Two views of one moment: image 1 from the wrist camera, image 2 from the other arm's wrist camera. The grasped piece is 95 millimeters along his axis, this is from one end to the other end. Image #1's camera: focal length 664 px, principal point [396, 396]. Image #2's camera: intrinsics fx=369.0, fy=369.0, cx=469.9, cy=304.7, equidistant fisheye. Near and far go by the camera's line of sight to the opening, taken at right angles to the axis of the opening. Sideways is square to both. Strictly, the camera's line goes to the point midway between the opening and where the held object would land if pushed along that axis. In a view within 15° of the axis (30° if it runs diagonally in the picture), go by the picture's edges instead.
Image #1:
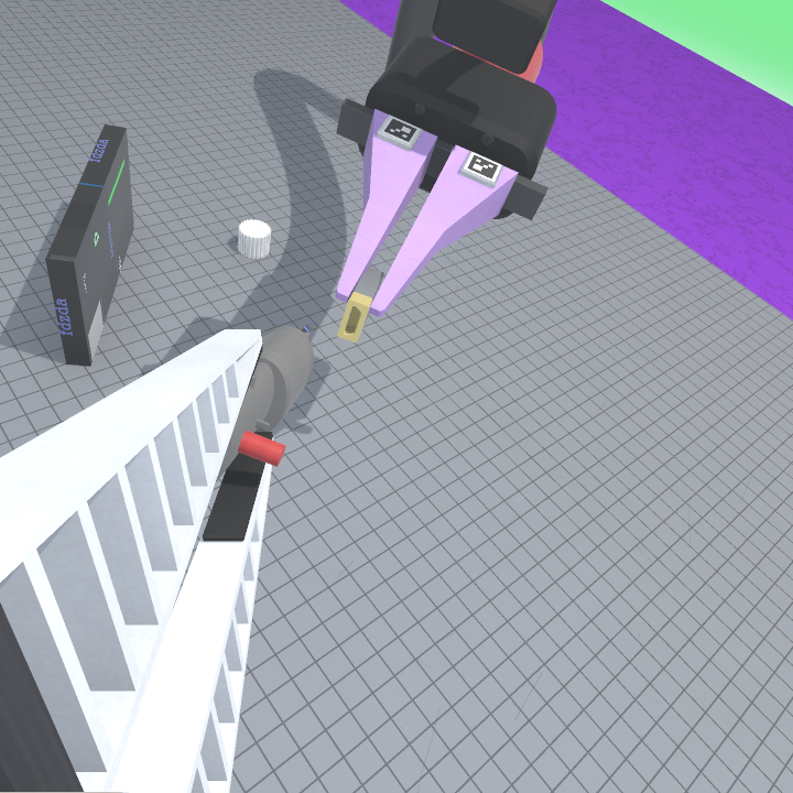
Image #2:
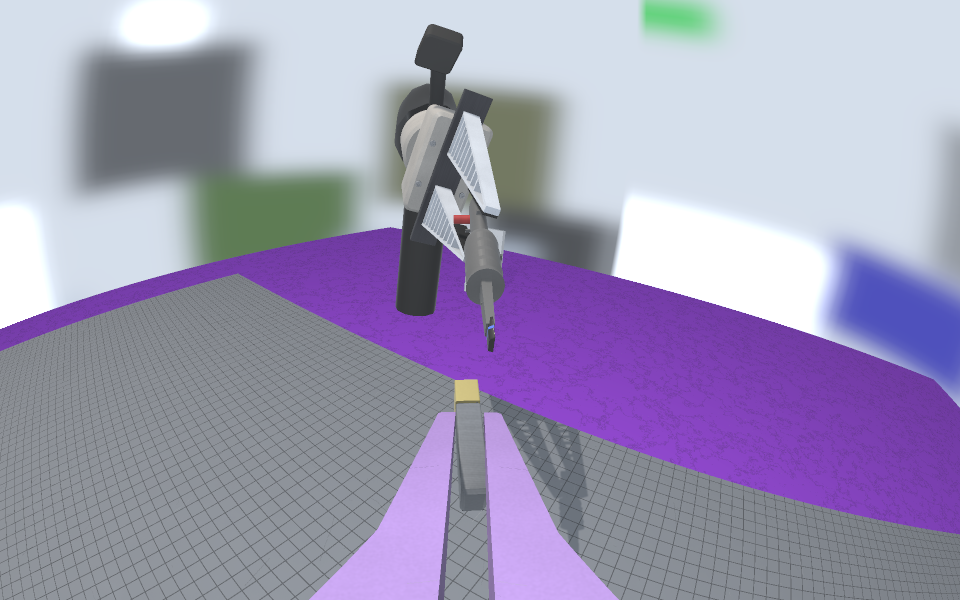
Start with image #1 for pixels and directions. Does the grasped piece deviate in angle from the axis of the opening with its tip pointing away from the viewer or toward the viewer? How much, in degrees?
away, 10°
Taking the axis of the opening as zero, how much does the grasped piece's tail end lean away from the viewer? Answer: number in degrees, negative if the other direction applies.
-10
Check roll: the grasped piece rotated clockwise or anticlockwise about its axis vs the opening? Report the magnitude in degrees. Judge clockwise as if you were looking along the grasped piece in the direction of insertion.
clockwise, 1°
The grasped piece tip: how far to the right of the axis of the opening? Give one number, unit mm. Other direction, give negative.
-11.4
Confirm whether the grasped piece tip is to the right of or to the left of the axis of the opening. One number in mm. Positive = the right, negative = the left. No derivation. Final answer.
-11.4
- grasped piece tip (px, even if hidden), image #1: [305, 337]
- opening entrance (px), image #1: [352, 321]
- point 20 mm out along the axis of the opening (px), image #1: [341, 344]
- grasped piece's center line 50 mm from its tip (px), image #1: [265, 383]
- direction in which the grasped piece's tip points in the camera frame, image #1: [0.08, -0.32, 0.94]
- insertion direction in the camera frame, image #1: [0.13, -0.48, 0.87]
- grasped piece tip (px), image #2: [491, 345]
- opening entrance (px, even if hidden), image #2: [465, 394]
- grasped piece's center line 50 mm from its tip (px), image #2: [482, 260]
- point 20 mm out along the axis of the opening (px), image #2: [462, 352]
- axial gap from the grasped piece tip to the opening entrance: 24.1 mm
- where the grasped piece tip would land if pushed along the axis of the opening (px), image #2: [499, 393]
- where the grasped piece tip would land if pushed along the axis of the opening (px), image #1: [322, 311]
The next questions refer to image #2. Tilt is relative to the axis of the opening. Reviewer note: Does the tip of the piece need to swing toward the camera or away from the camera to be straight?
The tip needs to swing 10° toward the camera.
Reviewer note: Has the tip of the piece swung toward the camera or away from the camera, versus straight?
The tip has swung 10° away from the camera.
